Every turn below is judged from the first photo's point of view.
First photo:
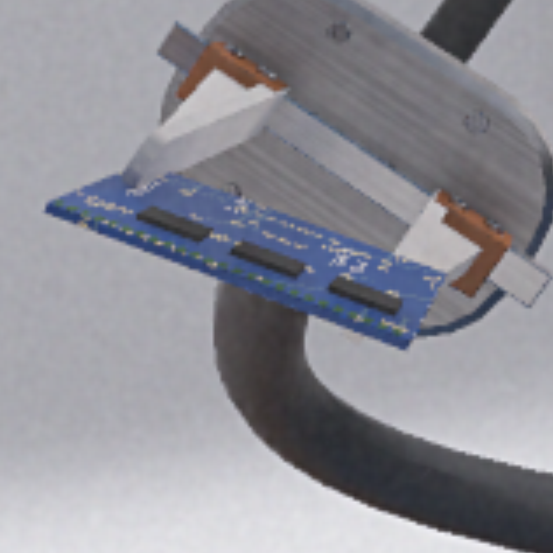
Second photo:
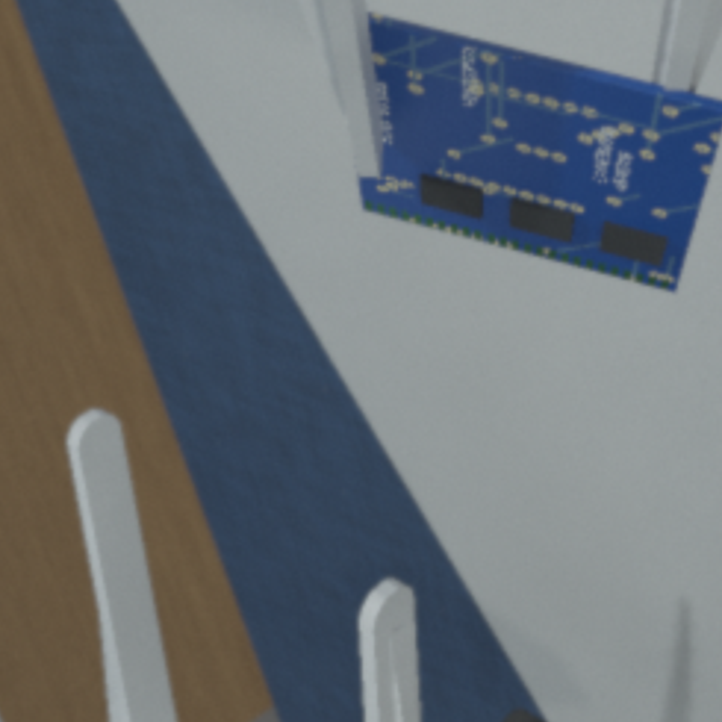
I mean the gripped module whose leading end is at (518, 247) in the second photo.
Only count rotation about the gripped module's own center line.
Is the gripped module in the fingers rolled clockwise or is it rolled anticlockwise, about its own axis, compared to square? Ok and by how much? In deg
15° anticlockwise
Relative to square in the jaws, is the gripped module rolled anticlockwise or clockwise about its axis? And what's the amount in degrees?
15° anticlockwise
